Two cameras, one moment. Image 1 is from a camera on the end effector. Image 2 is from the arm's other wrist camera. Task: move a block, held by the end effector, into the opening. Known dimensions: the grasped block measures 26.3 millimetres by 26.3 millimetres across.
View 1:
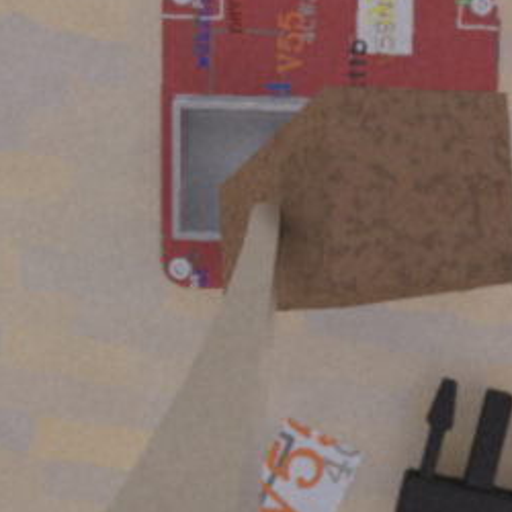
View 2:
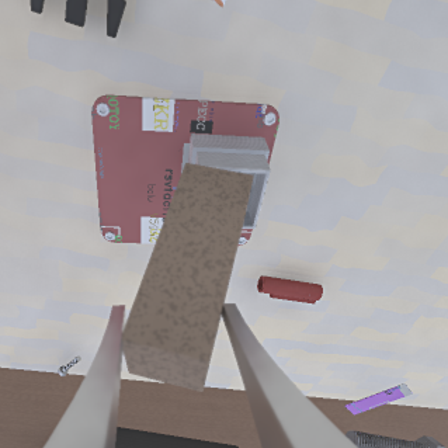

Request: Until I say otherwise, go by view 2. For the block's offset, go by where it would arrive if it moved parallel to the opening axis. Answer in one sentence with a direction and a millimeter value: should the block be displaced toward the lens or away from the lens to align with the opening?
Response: It should be displaced 17.7 mm away from the lens.
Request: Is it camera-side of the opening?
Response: Yes.
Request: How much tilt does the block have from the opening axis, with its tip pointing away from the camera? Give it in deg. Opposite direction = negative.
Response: -7.8
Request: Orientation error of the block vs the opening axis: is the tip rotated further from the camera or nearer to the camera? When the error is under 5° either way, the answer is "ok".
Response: Nearer
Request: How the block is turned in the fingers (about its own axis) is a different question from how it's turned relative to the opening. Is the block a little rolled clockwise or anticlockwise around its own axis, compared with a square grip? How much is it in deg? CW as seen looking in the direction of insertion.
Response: Anticlockwise, 2.4°
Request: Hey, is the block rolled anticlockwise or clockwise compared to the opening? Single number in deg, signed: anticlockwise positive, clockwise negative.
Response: 2.4
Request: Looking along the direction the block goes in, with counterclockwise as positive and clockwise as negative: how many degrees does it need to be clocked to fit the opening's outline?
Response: -2.4°
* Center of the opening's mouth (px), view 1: [242, 171]
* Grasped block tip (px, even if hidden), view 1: [282, 248]
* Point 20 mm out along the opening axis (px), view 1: [234, 176]
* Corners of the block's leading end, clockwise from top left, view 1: [220, 189], [336, 189], [343, 305], [225, 312]
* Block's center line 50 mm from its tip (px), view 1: [358, 215]
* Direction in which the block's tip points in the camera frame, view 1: [-0.35, 0.15, 0.92]
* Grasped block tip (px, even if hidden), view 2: [216, 193]
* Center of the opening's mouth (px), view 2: [229, 200]
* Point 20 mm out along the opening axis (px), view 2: [235, 225]
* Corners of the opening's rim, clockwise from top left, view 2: [202, 170], [266, 173], [253, 226], [195, 224]
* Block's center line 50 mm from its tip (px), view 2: [186, 294]
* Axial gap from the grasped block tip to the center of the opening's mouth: 1.99 cm
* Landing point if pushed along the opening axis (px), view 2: [211, 169]
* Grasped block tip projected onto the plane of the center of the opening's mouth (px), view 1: [286, 237]
